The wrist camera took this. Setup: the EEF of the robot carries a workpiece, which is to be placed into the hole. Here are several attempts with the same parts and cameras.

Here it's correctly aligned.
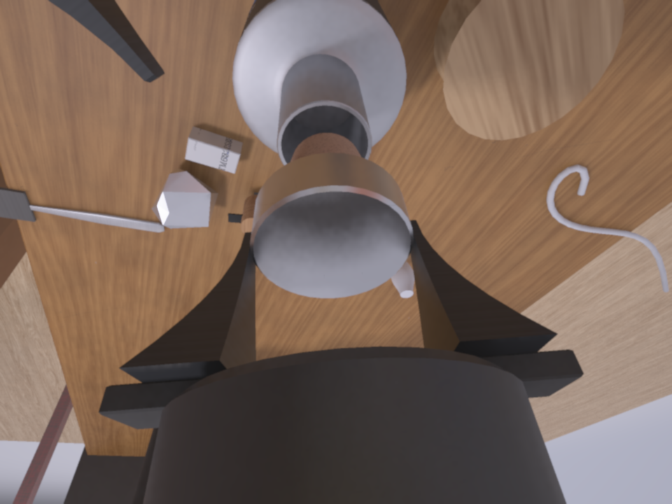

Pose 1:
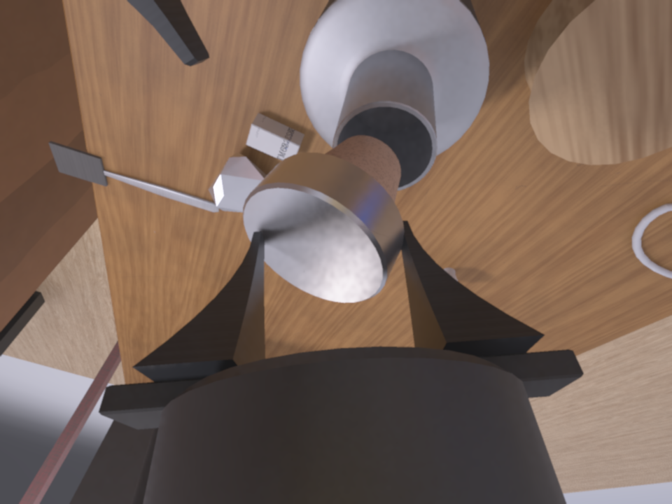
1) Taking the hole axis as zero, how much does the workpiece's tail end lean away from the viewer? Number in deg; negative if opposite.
2
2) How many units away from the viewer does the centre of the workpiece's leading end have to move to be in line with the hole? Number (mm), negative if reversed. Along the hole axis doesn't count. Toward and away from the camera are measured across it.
-4.5
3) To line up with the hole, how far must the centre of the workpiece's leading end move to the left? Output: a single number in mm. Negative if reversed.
-5.1

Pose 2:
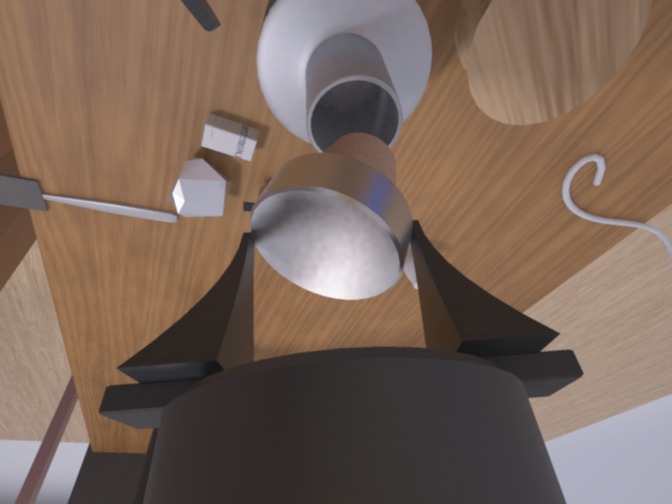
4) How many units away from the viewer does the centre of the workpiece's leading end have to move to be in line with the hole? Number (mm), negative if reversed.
-6.2
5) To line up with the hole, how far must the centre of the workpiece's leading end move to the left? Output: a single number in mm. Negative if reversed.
0.0

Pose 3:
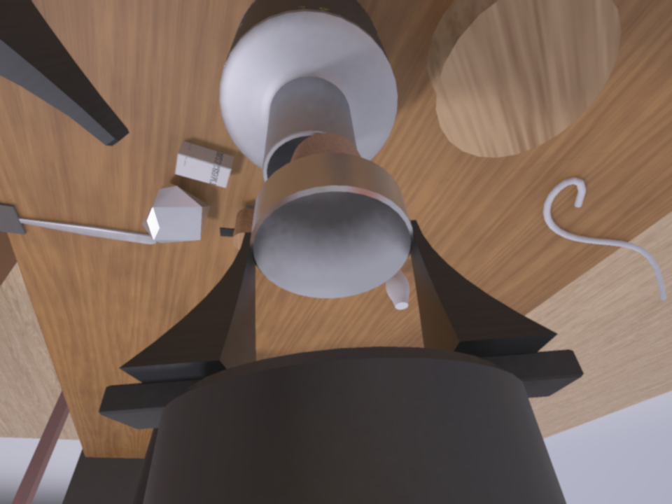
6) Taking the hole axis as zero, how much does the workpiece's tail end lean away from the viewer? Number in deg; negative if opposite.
-1
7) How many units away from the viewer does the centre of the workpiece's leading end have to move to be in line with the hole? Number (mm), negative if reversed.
5.4
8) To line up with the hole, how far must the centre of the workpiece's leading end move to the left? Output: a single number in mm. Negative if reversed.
5.6

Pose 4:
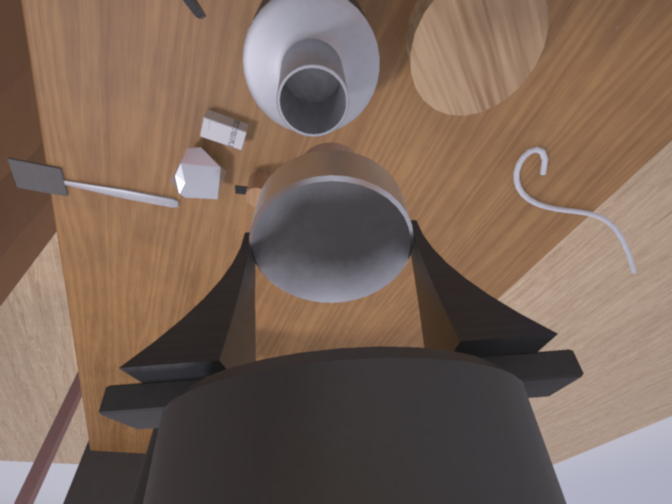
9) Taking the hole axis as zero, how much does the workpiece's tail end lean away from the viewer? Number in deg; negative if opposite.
-4
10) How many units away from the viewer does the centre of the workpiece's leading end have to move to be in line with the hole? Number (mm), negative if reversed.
0.2
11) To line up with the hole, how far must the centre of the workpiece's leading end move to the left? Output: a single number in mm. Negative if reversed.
5.7

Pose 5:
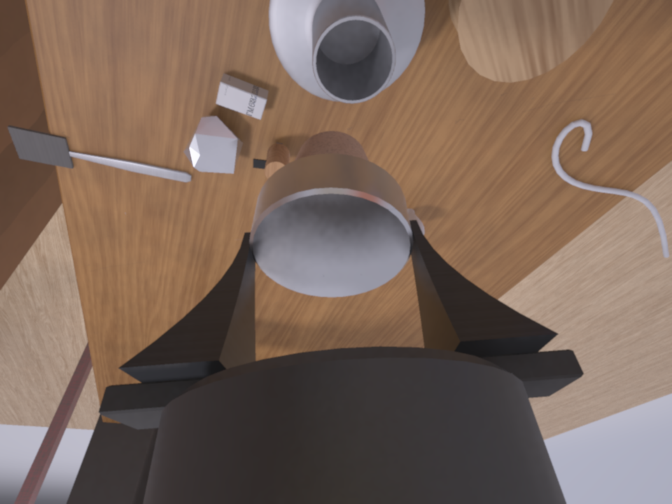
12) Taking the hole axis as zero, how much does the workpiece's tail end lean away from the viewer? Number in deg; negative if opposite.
1
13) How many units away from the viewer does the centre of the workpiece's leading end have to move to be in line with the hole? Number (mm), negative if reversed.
-12.0
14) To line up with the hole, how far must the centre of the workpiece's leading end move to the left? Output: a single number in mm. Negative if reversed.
-13.8

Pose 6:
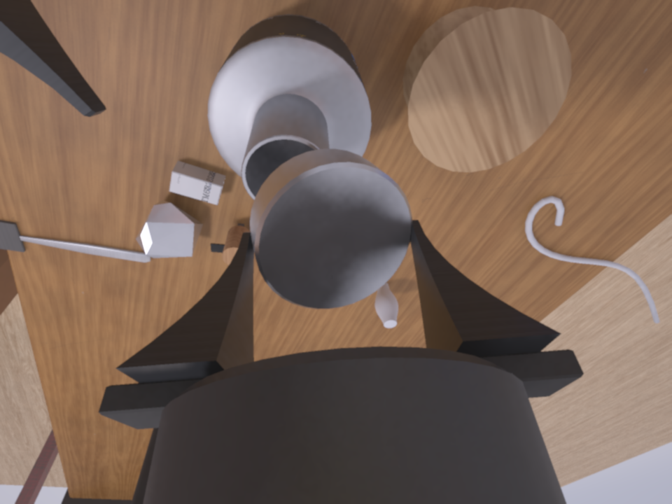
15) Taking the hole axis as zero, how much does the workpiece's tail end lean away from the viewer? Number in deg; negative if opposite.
-14
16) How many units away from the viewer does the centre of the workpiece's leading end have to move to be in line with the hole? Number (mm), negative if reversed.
2.4
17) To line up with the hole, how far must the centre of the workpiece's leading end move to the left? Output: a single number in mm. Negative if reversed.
7.5
